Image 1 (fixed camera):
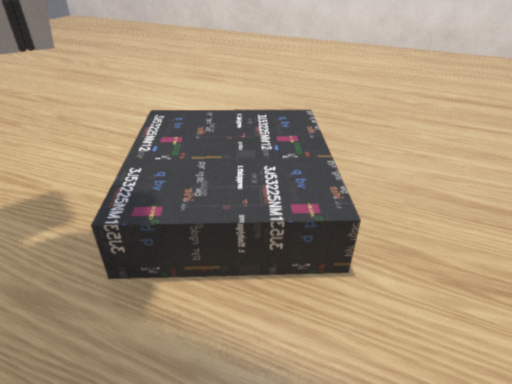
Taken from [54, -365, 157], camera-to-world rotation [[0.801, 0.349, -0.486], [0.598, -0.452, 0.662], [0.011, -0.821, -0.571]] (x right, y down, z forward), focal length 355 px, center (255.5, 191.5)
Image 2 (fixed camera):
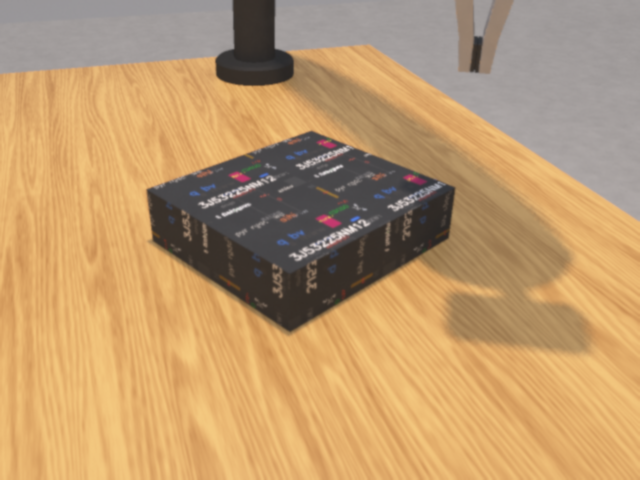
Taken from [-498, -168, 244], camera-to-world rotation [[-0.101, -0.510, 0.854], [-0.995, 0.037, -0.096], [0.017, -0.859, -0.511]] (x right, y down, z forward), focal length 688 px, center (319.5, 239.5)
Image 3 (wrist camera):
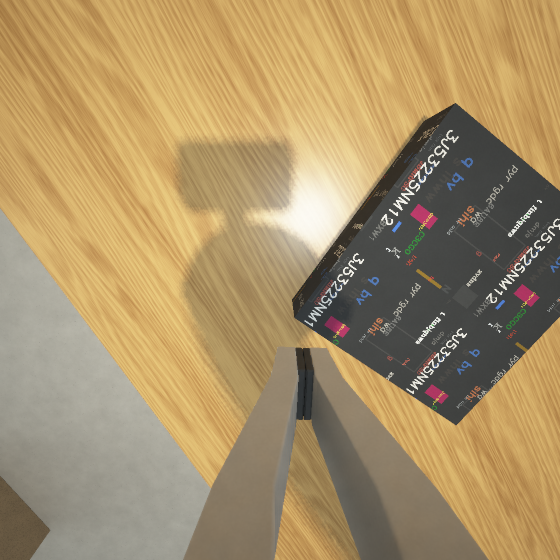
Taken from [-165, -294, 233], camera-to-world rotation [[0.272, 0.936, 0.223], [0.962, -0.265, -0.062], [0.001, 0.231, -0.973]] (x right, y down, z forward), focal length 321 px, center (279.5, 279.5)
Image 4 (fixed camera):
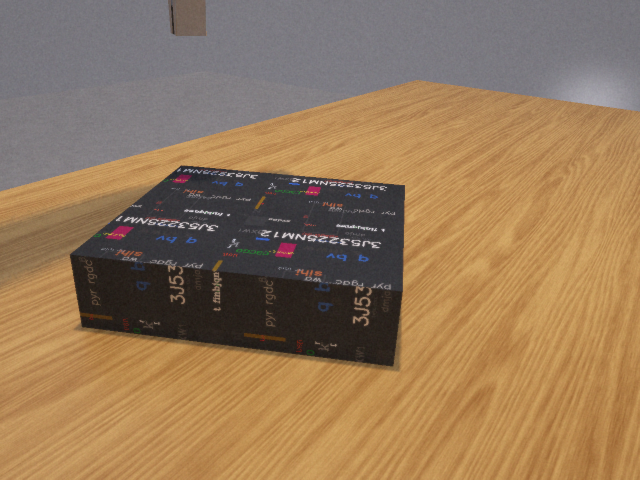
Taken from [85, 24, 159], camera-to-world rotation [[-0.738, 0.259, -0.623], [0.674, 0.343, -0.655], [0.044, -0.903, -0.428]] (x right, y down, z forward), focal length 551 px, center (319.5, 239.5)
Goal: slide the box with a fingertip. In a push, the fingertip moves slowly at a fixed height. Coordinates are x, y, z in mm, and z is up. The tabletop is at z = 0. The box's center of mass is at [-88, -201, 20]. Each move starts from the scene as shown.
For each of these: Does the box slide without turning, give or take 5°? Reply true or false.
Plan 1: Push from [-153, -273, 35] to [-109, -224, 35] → true
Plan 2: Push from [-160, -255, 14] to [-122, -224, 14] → true
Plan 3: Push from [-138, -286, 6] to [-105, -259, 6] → false
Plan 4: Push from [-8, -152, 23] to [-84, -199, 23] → true
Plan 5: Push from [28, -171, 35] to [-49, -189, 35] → true
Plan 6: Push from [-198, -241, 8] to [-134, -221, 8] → true
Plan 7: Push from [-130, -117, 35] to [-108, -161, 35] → true
